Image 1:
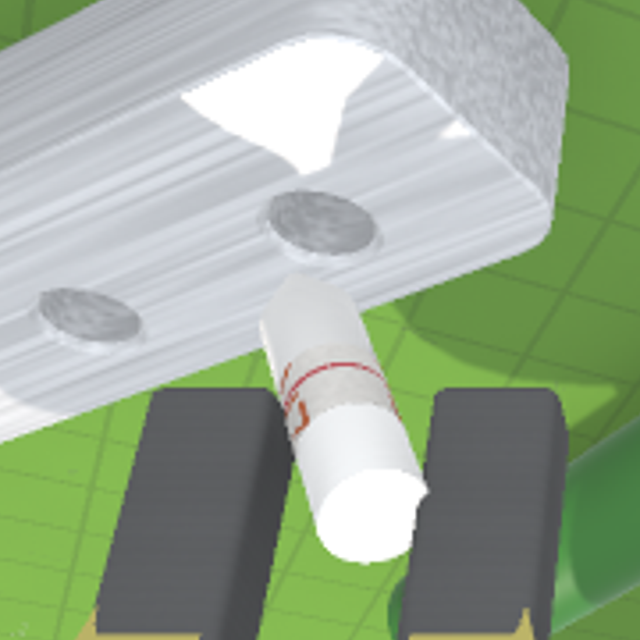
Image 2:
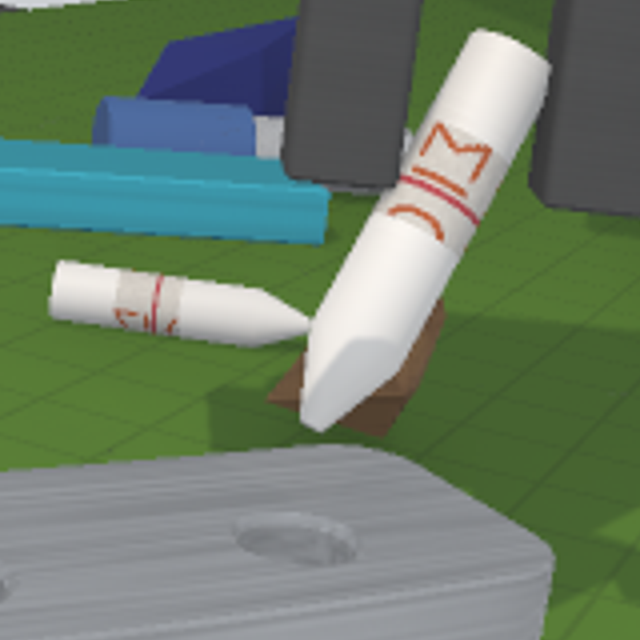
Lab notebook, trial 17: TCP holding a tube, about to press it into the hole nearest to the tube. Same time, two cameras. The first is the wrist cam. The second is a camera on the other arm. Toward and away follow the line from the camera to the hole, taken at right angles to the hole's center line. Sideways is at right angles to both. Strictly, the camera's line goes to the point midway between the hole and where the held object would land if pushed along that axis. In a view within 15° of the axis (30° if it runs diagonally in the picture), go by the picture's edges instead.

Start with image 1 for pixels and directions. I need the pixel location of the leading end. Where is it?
[296, 283]

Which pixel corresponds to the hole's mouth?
[320, 230]

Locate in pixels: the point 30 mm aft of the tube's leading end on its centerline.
[360, 471]

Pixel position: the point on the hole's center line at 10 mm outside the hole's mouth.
[301, 318]

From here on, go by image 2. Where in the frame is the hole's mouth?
[297, 537]

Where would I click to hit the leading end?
[310, 426]

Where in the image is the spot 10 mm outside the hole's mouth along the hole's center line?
[313, 422]

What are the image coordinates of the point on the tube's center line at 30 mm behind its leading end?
[481, 115]

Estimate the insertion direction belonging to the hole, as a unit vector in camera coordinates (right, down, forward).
[-0.12, 0.97, 0.20]

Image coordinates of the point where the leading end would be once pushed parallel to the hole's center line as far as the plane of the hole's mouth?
[297, 523]

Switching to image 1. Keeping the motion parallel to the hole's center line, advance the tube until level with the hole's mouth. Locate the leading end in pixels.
[313, 208]

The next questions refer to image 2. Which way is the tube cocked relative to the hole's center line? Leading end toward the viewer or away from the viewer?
toward

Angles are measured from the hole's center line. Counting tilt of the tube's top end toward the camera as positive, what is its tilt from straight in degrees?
-25°

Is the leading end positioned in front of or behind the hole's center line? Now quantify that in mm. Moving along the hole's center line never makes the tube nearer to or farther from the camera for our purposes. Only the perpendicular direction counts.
behind, 3.2 mm

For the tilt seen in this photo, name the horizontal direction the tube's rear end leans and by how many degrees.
Right, 21°

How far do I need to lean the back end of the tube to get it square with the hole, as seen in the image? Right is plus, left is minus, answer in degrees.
-21°

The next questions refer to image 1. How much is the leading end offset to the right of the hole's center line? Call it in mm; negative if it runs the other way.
-1.0

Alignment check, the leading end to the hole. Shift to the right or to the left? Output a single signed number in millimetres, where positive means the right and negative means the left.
1.0

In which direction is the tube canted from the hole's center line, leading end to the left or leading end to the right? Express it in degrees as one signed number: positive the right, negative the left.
-14

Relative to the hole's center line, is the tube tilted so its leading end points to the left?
yes
